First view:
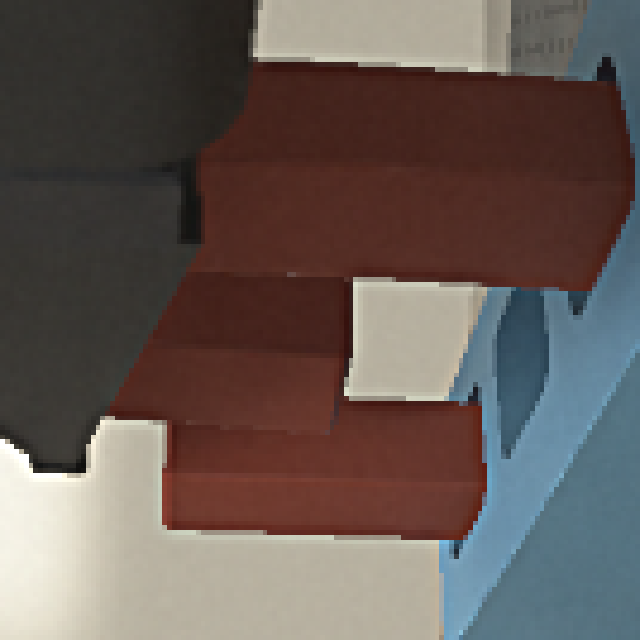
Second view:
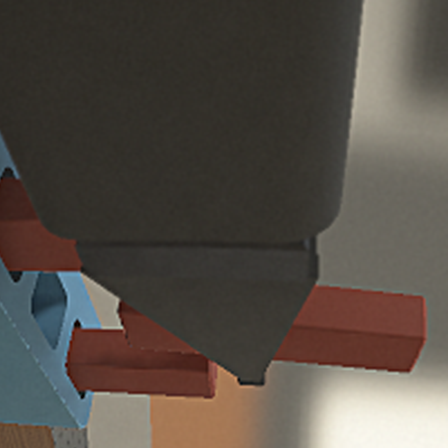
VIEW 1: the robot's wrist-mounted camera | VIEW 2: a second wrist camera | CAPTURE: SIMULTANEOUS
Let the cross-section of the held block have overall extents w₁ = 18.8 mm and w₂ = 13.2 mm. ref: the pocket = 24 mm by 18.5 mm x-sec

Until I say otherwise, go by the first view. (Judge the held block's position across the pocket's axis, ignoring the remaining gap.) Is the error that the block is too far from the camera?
Yes

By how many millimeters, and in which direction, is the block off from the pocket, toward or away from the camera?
1.7 mm away from the camera

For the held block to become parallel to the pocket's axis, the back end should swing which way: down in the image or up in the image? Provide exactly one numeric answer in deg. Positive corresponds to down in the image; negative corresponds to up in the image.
2

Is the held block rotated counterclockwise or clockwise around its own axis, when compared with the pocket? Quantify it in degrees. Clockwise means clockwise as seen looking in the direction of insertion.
0°
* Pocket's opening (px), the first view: (519,355)
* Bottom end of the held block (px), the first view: (343,352)
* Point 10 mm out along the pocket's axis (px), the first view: (438,351)
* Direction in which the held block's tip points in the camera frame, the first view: [0.99, 0.07, -0.08]
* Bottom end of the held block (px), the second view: (127,310)
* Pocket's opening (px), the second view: (50,303)
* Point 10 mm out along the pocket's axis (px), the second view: (85,304)
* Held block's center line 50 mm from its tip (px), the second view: (319,325)
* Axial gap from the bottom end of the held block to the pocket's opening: 21.2 mm
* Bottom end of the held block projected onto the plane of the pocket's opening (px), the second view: (52,307)
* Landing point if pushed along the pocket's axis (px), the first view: (516,360)

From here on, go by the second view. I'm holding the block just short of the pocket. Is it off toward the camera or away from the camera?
It's off away from the camera.
